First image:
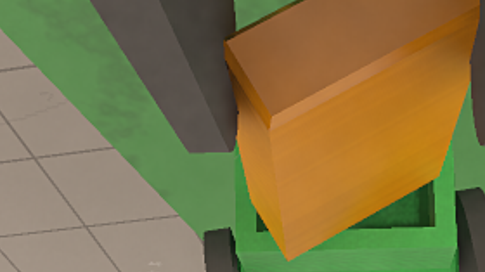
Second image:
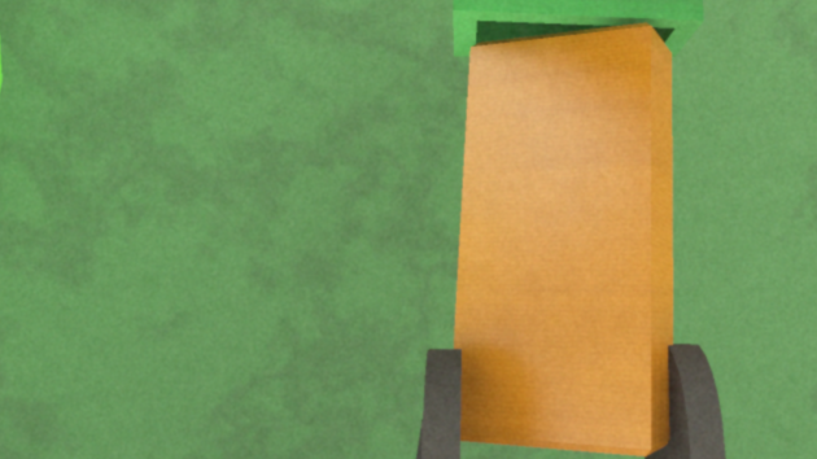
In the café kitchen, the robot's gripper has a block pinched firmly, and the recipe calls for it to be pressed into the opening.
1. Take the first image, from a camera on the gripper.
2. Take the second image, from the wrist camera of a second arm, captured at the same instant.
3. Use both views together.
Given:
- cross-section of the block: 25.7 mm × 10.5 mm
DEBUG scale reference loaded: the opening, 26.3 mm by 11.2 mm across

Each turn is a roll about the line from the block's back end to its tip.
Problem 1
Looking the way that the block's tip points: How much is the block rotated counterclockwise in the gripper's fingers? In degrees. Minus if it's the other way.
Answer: 29
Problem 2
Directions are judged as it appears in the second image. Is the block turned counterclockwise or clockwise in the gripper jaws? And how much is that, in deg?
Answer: 29 degrees counterclockwise
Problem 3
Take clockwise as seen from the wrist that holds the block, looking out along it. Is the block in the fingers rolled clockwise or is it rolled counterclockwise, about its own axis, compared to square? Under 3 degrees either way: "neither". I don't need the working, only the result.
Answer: Counterclockwise
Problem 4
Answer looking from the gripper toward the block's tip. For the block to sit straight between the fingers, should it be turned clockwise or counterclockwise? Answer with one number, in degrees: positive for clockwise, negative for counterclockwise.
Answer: 29
